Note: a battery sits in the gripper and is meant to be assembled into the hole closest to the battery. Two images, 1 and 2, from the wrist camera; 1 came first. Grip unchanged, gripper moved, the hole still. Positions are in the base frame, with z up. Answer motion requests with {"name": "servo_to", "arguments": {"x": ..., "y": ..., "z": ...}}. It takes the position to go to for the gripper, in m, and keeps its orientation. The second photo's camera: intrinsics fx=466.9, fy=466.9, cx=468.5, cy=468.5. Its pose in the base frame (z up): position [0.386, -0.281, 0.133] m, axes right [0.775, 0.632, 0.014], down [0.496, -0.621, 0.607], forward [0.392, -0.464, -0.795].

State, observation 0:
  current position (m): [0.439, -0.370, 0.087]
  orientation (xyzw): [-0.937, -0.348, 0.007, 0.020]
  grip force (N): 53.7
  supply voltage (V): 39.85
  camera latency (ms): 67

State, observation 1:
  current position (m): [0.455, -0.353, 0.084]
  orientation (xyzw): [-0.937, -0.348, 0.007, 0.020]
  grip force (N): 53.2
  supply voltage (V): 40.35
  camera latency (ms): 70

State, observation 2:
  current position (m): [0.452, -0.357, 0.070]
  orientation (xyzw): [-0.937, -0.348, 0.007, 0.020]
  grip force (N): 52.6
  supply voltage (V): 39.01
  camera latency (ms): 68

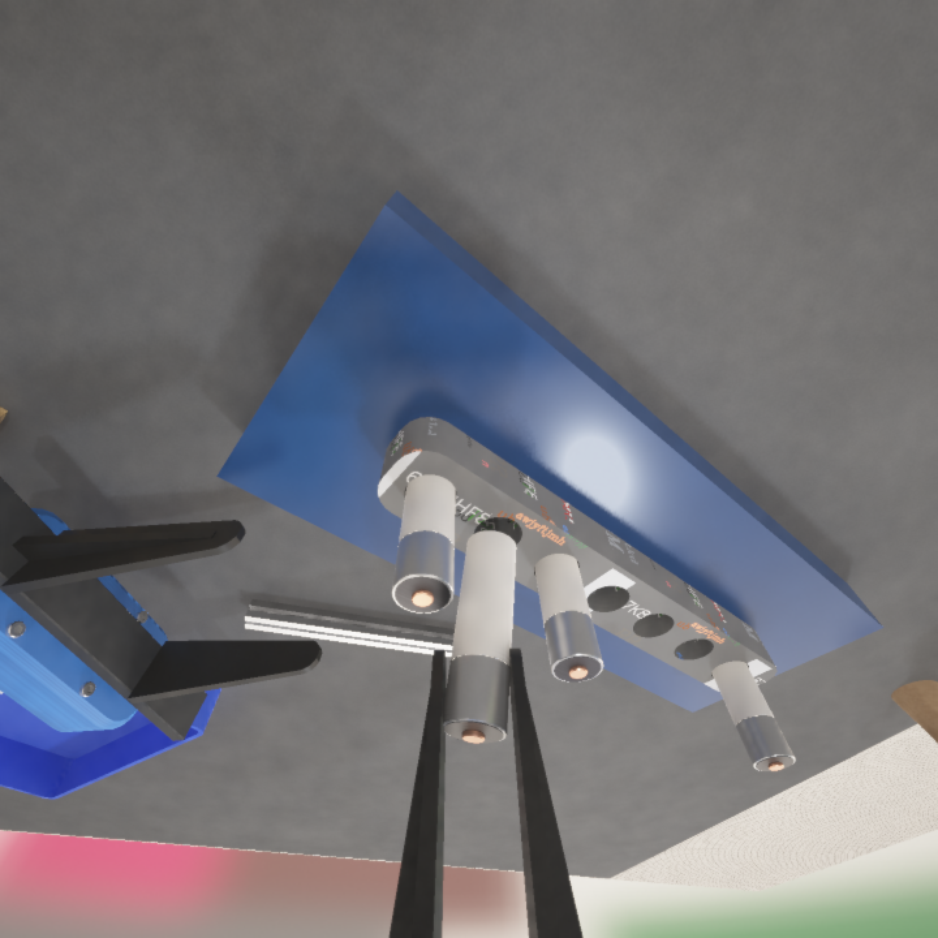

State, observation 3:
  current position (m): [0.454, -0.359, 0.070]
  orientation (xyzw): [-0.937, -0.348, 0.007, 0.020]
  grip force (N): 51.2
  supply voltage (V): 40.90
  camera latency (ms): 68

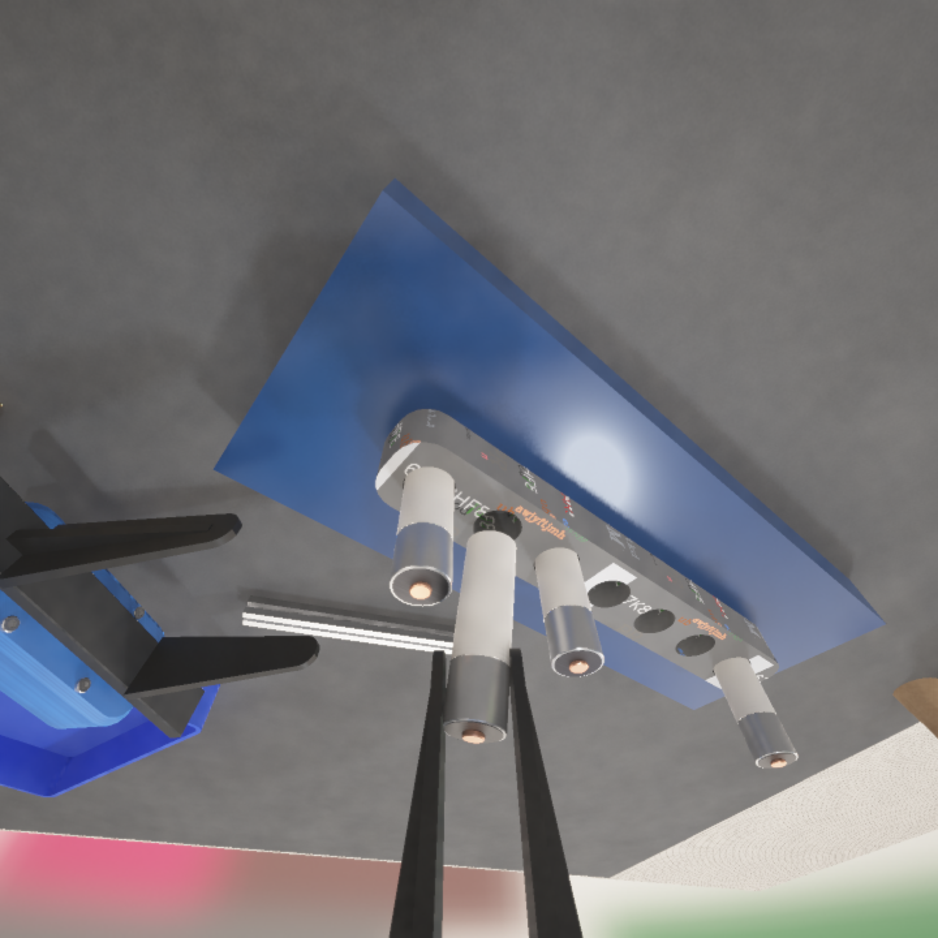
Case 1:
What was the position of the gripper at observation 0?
[0.439, -0.370, 0.087]
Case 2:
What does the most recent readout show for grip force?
51.2 N
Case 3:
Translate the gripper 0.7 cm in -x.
{"name": "servo_to", "arguments": {"x": 0.447, "y": -0.359, "z": 0.070}}
